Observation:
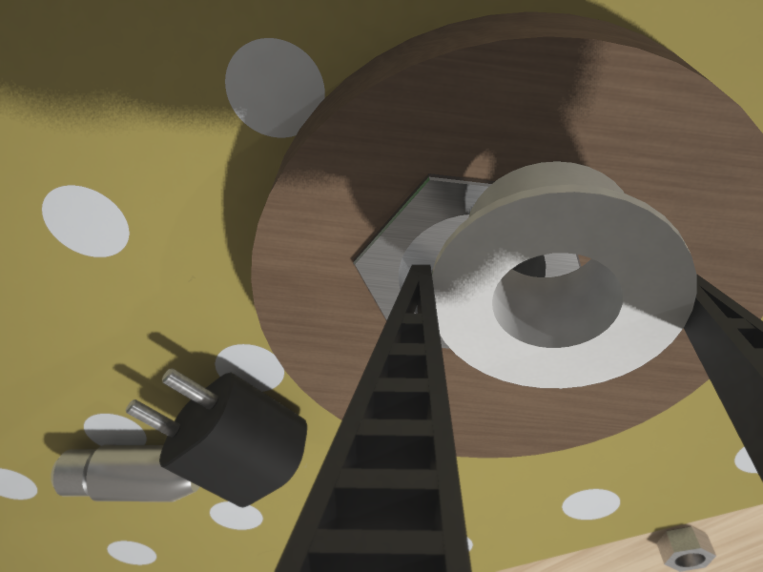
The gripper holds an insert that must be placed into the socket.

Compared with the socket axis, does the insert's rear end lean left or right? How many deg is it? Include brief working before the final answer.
Leading end at (547, 235)
10 mm back along its center line: (551, 269)
If it were straight, that would be at (558, 268)
The difference has a component of 7.5 px left
At about 6.27 px/mm, that's 7.5 / 6.27 = 1.2 mm
Its rear end leans asin(1.2 / 10) = 7° that way, so its leading end points right
Final answer: 7° left
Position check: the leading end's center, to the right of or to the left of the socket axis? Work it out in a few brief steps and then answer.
Leading end at (547, 235), socket at (471, 277)
Gap along the axis ≈ 9.3 mm
Pushed straight in, it lands at (537, 209)
Its miss has a component of 80.2 px right
Scale that way ≈ 5.06 px/mm
Offset = 80.2 / 5.06 = 15.8 mm
Final answer: Right
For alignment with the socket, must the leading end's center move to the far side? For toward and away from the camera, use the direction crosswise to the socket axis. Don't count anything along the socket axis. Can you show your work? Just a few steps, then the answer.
Leading end at (547, 235), socket at (471, 277)
Gap along the axis ≈ 9.3 mm
Pushed straight in, it lands at (537, 209)
Its miss has a component of 50.2 px to the near side
Scale that way ≈ 4.03 px/mm
Offset = 50.2 / 4.03 = 12.5 mm
Final answer: Yes
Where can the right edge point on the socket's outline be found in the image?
(545, 259)
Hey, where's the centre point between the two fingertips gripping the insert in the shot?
(548, 276)
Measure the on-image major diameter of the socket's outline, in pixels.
148
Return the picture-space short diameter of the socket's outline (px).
115
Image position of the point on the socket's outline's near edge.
(453, 217)
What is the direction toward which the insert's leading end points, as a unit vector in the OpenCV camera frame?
[0.15, -0.63, 0.76]
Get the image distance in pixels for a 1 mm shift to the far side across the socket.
3.7
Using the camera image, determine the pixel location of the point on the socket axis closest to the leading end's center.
(475, 305)
